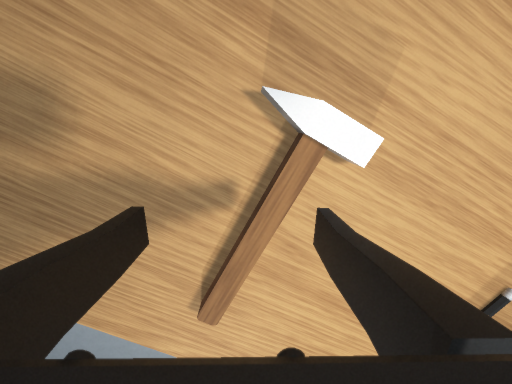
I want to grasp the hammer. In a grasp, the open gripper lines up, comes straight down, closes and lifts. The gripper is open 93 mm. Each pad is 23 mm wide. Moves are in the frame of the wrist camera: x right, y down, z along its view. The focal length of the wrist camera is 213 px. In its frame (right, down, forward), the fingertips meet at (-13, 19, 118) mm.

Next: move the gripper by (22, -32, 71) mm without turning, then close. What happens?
It's held firmly, and lifts cleanly.

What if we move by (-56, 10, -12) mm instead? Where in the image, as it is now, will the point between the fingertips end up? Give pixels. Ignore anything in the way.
(115, 249)

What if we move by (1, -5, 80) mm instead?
(242, 207)

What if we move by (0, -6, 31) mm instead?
(236, 210)

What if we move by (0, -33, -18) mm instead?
(228, 161)

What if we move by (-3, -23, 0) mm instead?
(226, 184)

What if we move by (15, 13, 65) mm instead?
(257, 228)

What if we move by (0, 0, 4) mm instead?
(232, 224)

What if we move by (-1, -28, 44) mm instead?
(237, 179)
